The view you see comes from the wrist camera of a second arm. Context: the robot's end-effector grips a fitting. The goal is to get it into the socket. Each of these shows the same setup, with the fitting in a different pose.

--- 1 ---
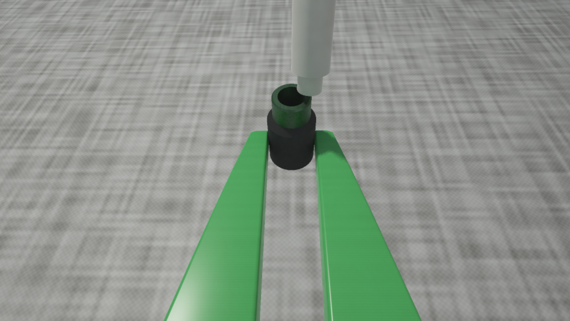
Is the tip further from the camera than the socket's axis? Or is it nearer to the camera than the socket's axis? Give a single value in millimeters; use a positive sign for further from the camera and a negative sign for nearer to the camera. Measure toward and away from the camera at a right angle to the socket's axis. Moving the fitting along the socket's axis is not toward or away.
-0.3

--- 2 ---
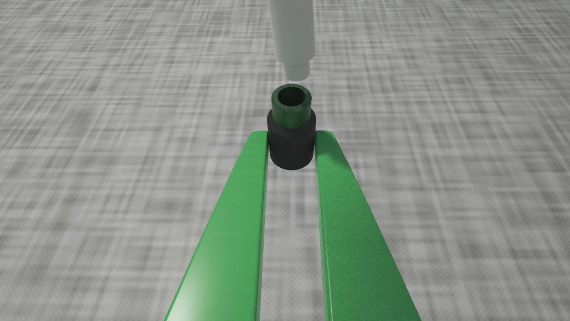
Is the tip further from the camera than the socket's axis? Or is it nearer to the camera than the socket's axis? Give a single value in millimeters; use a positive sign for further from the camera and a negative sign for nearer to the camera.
0.7

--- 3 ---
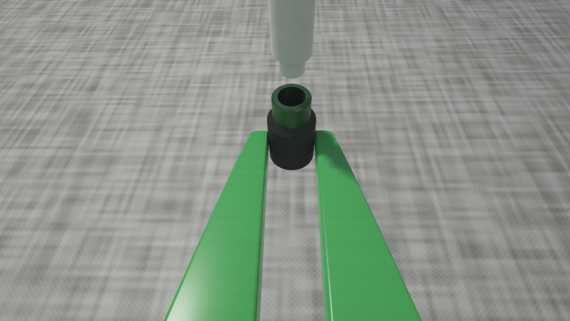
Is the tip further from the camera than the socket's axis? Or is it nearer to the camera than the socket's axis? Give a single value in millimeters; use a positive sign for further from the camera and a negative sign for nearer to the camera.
0.0

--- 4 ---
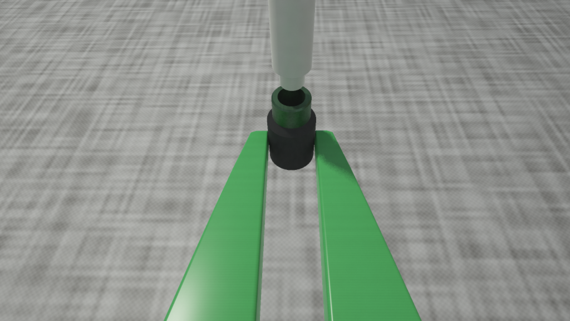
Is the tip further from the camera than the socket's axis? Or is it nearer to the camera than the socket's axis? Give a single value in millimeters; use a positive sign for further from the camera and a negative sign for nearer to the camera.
0.0

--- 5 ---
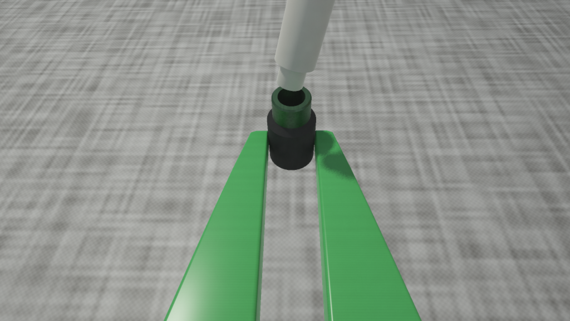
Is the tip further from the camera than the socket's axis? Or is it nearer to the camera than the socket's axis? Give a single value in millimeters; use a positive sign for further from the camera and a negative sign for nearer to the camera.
-3.8

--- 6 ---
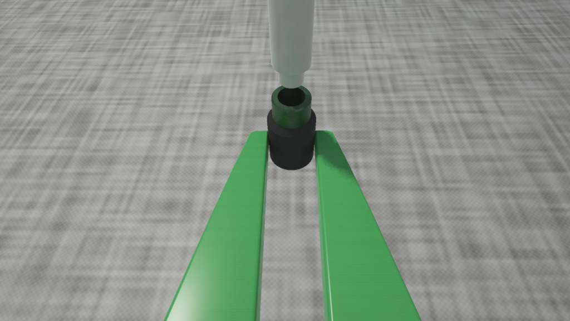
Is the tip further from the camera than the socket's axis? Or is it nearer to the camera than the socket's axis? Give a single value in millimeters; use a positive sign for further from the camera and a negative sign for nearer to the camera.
0.0

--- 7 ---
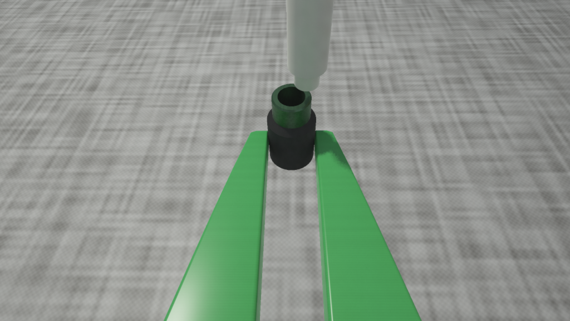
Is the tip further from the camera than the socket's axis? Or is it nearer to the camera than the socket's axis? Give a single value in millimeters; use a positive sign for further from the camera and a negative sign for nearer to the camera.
-0.2

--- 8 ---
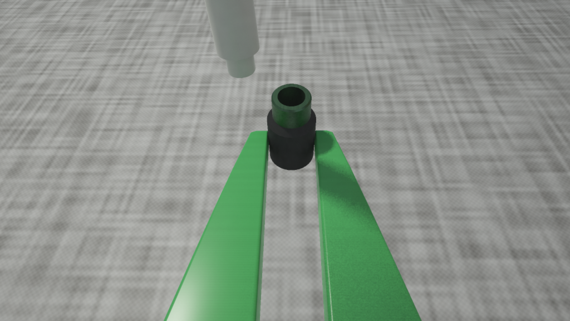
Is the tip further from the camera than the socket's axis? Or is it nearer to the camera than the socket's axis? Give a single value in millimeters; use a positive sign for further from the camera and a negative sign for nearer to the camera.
-2.3
